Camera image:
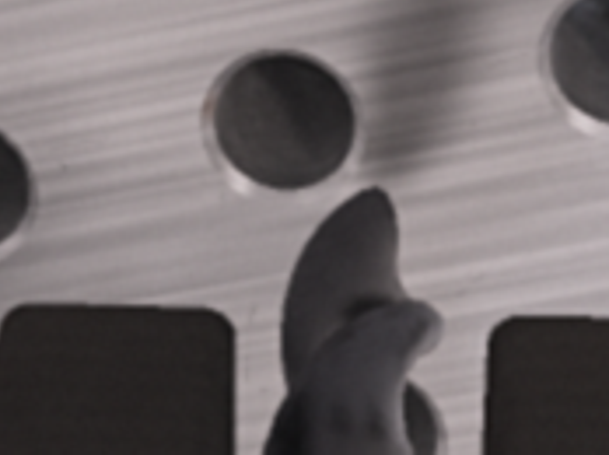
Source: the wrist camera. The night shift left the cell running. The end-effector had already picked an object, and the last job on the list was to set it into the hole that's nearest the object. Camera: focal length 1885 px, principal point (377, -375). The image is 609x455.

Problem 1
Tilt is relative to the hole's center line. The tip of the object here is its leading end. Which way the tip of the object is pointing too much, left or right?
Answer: It points too much to the left.
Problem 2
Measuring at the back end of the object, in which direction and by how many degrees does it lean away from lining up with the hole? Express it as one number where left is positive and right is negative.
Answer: -2.5°
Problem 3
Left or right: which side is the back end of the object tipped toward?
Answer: Right
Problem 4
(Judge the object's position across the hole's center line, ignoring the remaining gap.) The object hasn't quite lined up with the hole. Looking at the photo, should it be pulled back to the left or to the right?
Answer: It should be pulled back to the left.
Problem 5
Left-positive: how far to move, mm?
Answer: 7.3 mm
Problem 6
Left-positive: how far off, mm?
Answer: -7.3 mm
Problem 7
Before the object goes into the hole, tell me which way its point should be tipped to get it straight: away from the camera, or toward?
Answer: Toward
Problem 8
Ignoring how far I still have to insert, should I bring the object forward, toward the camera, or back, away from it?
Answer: I should bring it forward.
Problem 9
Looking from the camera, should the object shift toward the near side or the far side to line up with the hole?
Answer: Near side
